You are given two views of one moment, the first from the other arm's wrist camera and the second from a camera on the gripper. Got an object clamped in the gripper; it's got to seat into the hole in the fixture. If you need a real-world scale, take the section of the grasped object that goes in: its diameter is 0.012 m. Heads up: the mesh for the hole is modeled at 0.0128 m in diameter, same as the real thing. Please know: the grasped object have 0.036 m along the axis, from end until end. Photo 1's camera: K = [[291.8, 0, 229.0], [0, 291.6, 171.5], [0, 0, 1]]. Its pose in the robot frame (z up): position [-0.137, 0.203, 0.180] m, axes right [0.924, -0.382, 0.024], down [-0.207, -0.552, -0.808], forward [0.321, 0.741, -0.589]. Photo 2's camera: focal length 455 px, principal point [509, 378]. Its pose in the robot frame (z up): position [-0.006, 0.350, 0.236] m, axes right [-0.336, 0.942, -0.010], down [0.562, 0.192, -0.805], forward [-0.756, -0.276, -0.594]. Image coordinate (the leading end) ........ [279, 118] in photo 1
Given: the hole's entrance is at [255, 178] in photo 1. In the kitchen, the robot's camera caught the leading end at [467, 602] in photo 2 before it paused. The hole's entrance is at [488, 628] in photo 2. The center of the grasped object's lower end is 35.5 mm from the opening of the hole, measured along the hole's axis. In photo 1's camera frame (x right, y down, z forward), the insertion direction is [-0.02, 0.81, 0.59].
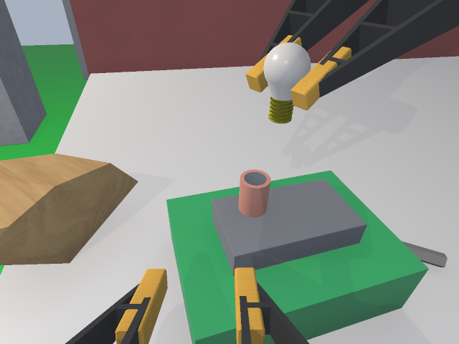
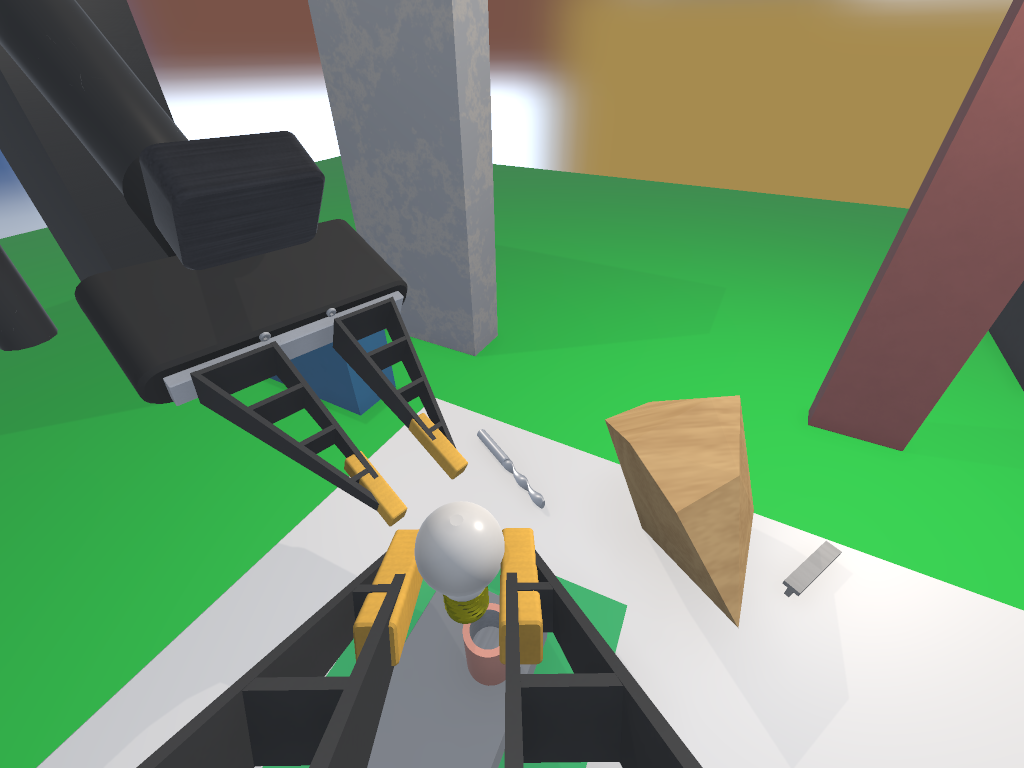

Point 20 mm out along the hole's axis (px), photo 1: [258, 148]
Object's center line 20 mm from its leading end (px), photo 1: [285, 79]
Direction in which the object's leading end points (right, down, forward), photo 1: [-0.02, 0.81, 0.59]
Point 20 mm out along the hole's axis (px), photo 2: [486, 597]
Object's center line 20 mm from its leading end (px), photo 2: [461, 560]
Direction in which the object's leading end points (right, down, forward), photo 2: [0.01, 0.80, 0.59]
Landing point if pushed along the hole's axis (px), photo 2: [474, 660]
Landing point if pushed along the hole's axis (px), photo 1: [272, 175]

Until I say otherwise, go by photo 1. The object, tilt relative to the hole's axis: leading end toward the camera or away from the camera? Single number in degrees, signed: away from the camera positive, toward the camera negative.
0.0

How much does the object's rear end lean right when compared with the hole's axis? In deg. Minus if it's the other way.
0.0

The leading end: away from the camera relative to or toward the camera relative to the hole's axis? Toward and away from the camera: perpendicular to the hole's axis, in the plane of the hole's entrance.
Away

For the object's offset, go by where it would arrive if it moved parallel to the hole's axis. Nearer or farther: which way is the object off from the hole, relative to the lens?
Farther

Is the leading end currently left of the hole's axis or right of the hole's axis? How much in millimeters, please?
9 mm right

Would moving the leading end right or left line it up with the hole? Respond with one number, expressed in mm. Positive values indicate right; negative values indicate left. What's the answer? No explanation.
-9
